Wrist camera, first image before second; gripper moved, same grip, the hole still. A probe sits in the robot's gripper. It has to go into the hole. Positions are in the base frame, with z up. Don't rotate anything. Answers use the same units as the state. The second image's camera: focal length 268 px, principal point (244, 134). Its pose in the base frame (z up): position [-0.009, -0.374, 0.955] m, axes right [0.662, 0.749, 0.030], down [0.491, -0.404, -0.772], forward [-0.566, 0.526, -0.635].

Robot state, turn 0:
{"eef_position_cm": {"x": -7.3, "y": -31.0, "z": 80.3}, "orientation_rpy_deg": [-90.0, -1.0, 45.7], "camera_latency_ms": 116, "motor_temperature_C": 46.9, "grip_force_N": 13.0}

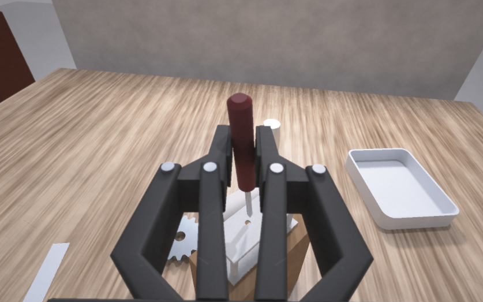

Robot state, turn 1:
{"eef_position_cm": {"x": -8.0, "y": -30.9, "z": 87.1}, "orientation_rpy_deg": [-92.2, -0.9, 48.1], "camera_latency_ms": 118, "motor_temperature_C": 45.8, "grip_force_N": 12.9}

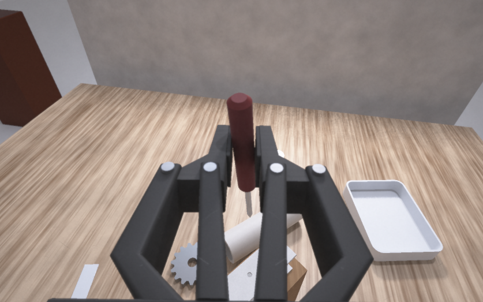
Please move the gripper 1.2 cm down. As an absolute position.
{"x": -8.0, "y": -30.9, "z": 85.9}
